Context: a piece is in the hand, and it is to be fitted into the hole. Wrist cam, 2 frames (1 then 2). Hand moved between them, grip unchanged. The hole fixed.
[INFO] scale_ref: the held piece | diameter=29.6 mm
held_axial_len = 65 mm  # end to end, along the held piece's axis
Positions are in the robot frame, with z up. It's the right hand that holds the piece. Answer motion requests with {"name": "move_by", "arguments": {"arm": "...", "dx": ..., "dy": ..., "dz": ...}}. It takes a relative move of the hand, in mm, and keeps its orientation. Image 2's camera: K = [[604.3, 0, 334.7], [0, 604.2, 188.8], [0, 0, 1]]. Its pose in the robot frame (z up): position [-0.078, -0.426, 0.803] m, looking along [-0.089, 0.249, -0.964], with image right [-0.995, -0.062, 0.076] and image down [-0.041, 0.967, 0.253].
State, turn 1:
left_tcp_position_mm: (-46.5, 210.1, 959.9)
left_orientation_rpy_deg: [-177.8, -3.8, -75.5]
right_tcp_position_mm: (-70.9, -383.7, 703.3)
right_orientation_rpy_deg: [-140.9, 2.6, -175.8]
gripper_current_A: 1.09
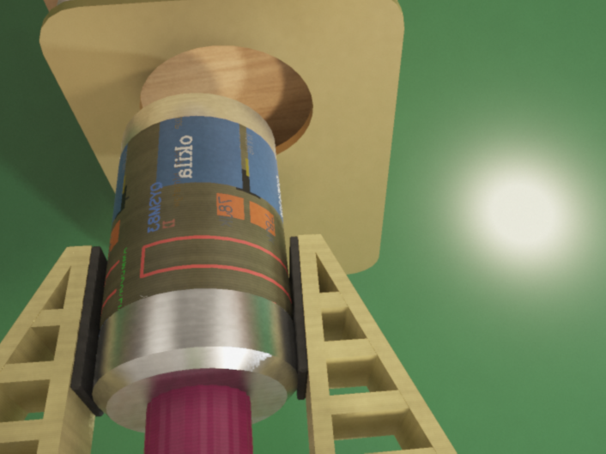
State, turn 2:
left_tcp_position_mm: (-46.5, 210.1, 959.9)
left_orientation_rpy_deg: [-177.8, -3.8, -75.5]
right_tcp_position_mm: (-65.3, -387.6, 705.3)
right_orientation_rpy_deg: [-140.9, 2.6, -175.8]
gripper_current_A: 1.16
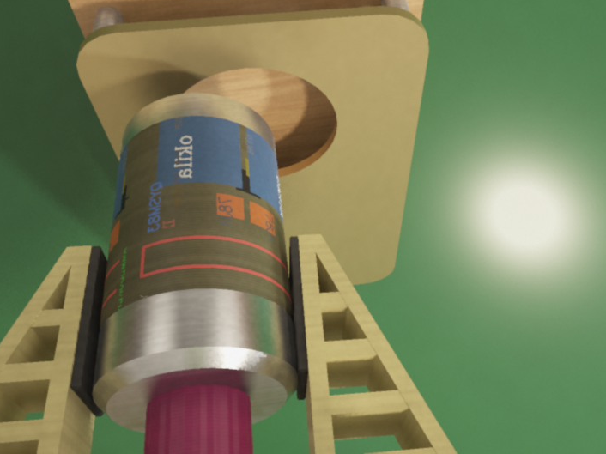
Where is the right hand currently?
(-65.3, -387.6, 705.3)

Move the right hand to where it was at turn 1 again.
{"name": "move_by", "arguments": {"arm": "right", "dx": -5.6, "dy": 3.9, "dz": -2.0}}
